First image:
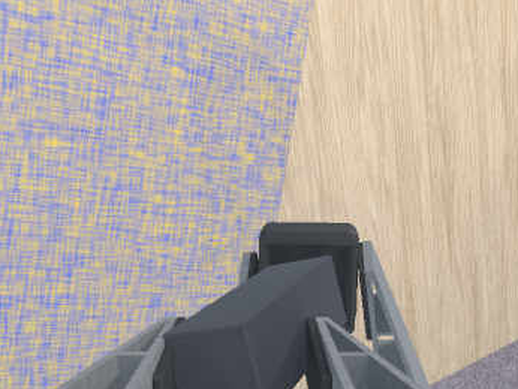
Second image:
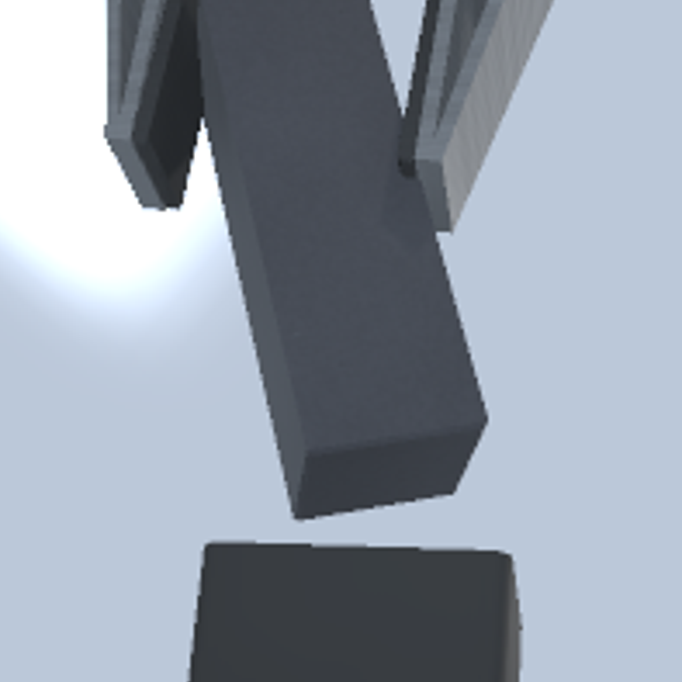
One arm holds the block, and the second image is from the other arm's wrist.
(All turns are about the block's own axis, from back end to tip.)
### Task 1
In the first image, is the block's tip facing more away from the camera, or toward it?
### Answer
away
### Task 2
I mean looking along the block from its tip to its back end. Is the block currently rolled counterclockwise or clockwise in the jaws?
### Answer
clockwise
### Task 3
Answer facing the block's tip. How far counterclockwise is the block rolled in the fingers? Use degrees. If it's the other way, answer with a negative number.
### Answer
-15.3
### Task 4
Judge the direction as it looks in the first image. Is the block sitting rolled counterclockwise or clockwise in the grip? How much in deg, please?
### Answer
15.3 degrees counterclockwise
